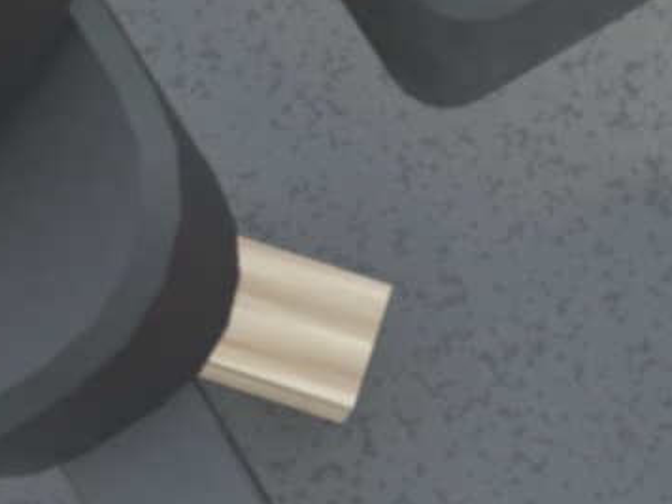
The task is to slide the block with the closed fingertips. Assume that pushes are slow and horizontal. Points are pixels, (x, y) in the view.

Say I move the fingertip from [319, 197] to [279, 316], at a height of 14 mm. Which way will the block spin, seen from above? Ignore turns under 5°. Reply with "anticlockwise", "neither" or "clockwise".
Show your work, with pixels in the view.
In the view, it goes mostly down.
The center of mass is at [272, 328].
The push's line passes through the center of mass.
Pushing down, through the center of mass, slides it with almost no turn.
Answer: neither
